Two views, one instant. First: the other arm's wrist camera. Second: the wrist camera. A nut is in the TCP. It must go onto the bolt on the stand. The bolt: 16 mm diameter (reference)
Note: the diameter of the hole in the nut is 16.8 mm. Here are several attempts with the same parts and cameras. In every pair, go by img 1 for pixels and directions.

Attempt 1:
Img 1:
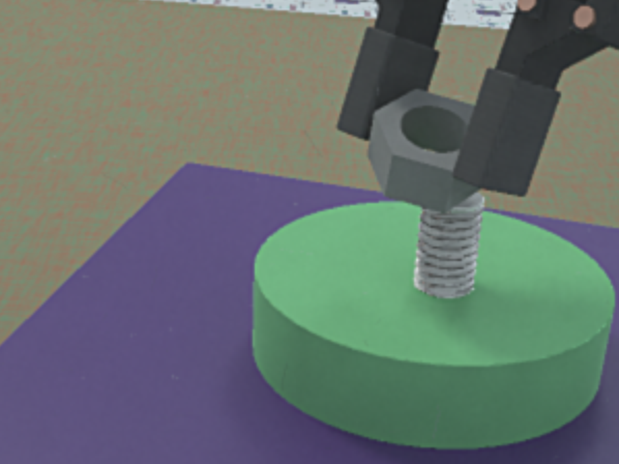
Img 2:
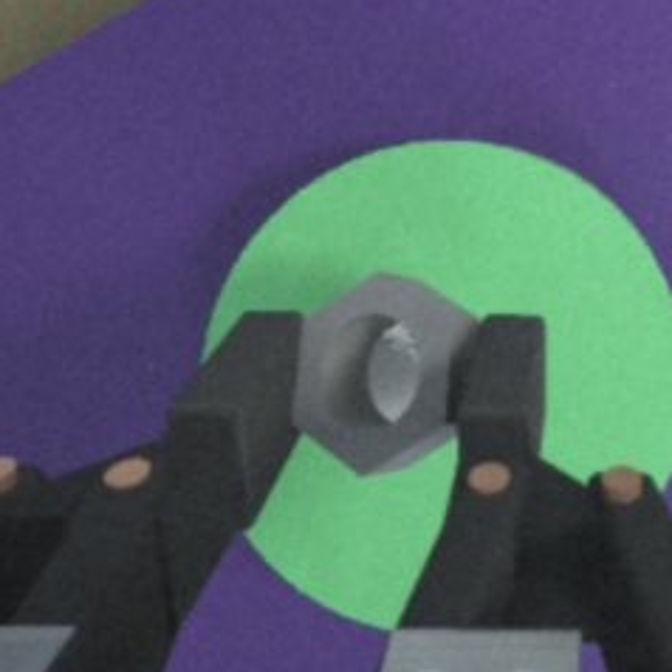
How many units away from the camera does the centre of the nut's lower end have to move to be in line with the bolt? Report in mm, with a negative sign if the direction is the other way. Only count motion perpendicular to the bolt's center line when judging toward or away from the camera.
0
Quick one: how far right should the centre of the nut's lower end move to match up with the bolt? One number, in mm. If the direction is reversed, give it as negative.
+7
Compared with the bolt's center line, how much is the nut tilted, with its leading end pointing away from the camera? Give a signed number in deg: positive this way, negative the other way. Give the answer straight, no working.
+20
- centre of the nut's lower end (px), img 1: (425, 172)
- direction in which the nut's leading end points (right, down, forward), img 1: [-0.19, 0.63, 0.76]
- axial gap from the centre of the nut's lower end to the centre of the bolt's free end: 5 mm

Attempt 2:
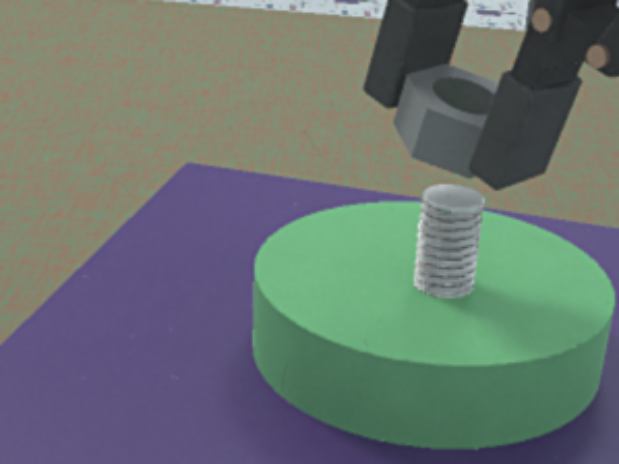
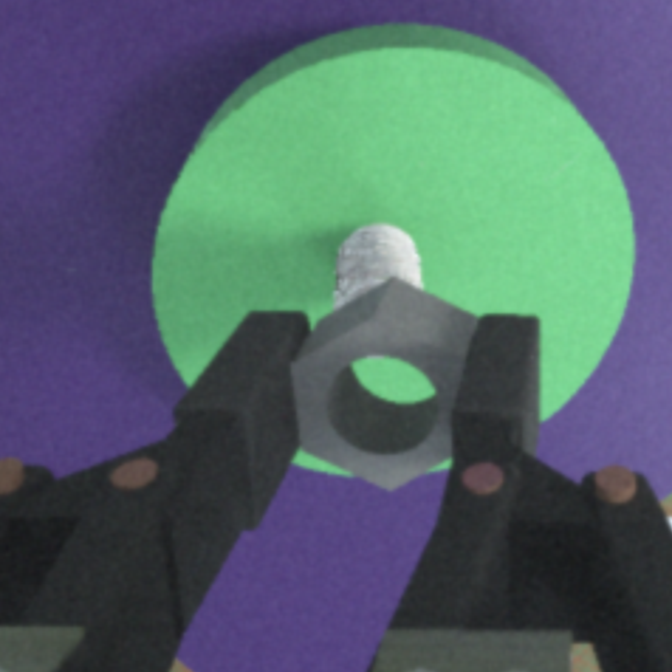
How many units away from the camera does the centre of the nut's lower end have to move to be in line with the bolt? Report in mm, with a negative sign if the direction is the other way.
-2
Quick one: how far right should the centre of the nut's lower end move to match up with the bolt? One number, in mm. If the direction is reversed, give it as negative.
+2
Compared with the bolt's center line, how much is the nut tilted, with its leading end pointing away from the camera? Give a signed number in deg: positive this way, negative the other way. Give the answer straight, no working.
+9
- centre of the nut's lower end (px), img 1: (450, 144)
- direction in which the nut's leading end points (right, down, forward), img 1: [-0.29, 0.74, 0.61]
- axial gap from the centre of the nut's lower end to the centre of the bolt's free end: 12 mm

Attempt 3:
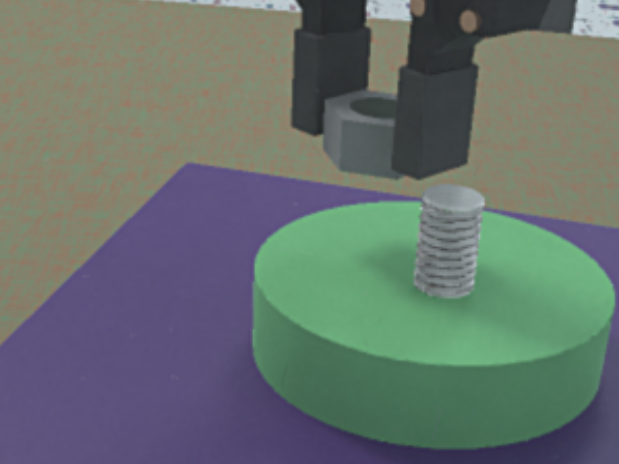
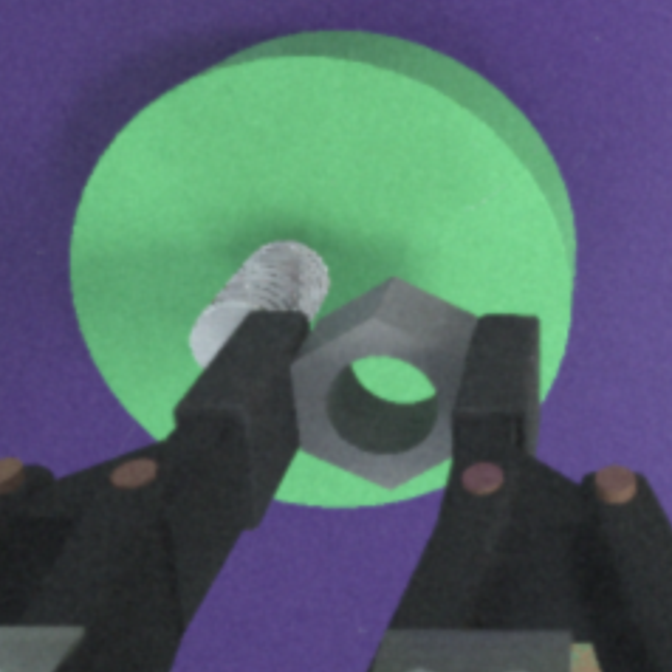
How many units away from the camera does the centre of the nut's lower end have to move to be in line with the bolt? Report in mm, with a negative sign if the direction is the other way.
-18
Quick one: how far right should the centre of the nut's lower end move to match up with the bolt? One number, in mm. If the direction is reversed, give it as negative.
+20
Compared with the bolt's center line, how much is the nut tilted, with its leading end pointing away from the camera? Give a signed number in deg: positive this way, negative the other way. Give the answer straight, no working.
0
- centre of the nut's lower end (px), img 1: (378, 158)
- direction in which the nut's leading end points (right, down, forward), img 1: [-0.10, 0.86, 0.49]
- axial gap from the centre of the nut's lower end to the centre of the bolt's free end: 1 mm

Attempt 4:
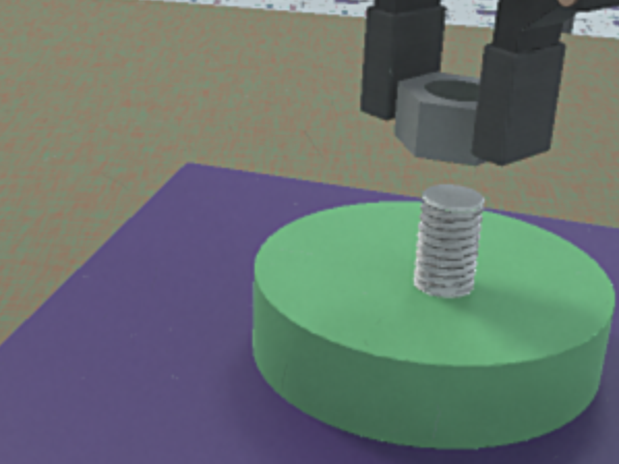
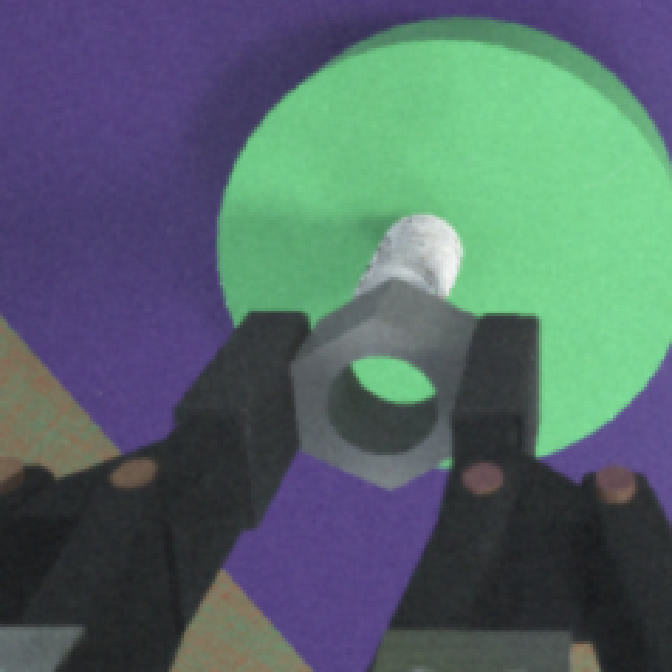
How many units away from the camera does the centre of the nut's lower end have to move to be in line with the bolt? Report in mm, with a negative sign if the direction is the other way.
-4
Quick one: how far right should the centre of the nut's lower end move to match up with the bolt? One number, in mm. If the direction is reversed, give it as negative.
+1
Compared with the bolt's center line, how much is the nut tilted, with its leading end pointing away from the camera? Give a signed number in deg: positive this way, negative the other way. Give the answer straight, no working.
0
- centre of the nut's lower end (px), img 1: (453, 144)
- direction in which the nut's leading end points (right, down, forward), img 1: [-0.10, 0.86, 0.49]
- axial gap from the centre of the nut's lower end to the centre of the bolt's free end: 12 mm
